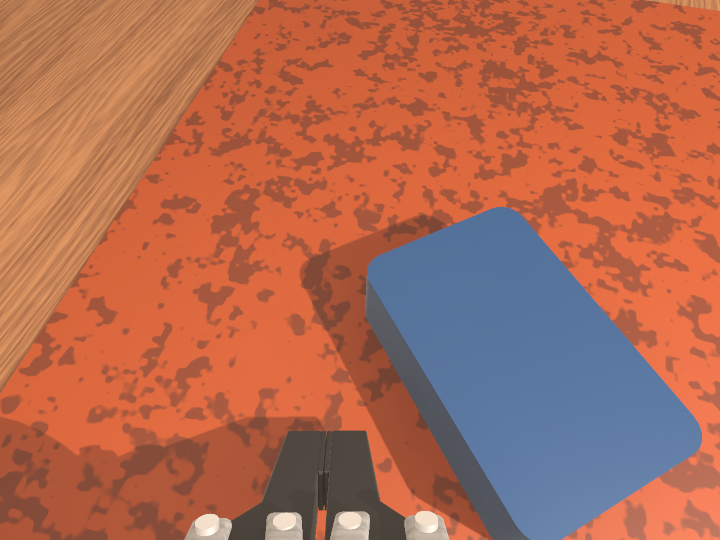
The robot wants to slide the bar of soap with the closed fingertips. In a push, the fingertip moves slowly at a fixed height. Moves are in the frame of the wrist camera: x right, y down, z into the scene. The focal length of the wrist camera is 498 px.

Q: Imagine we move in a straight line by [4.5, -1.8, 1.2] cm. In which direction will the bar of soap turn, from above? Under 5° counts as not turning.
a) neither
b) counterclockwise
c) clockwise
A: a

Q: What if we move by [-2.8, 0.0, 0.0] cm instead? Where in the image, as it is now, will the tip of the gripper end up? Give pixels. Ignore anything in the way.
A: [229, 448]

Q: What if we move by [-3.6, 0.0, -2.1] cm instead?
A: [169, 479]

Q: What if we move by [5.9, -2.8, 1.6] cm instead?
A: [518, 340]
